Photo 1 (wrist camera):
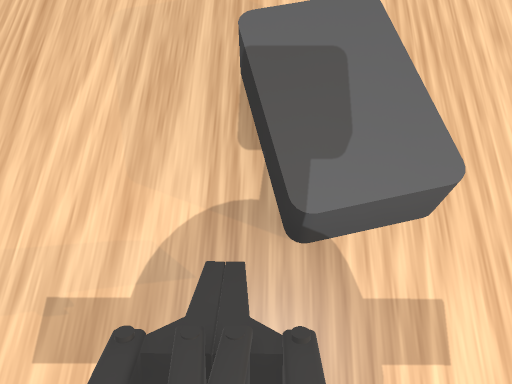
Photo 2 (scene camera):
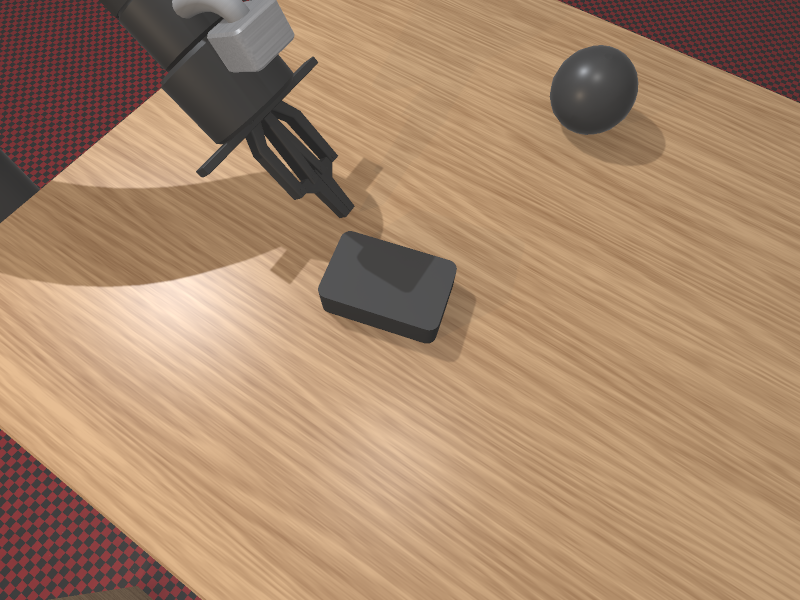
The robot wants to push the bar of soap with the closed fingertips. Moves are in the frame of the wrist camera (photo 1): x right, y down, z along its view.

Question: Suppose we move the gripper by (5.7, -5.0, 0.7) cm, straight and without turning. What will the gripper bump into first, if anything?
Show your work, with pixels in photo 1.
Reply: Path of the gripper's tip: (225, 275) to (396, 123)
Height above the table: 1.1 cm to 2.8 cm
After 2.2 cm, a finger hits the bar of soap at (296, 216).
Answer: The bar of soap
